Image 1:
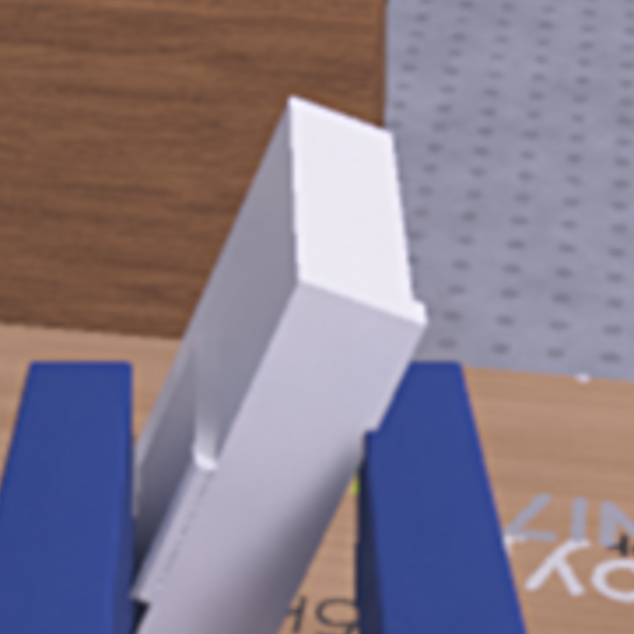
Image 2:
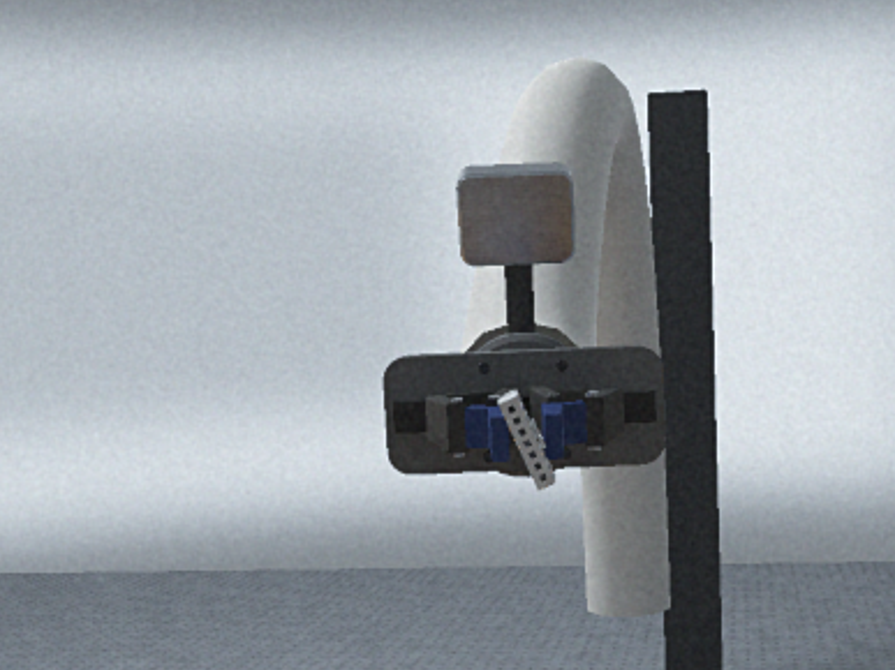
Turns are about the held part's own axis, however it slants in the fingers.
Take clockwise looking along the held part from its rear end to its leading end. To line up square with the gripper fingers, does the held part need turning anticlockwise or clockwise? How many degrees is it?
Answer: anticlockwise, 22°
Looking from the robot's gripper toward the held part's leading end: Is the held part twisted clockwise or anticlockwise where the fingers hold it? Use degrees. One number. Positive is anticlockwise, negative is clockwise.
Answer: -22
